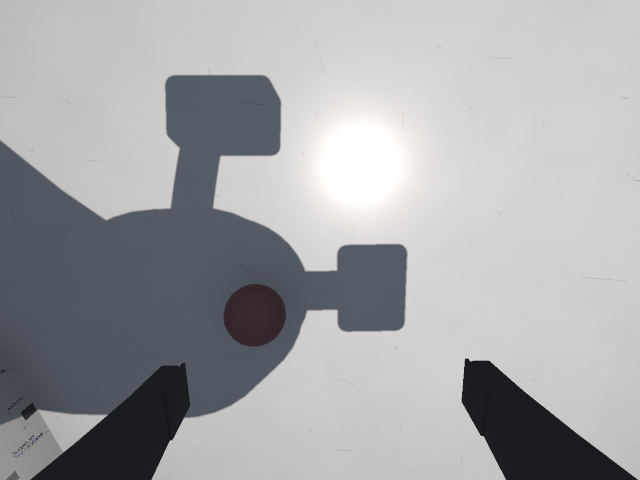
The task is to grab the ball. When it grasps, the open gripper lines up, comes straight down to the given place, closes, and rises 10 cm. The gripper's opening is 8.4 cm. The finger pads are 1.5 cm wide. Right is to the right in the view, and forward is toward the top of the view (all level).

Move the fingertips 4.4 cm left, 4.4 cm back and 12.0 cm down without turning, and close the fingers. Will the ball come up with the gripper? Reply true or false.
true

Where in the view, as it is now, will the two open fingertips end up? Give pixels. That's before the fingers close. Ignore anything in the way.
[192, 330] and [320, 327]
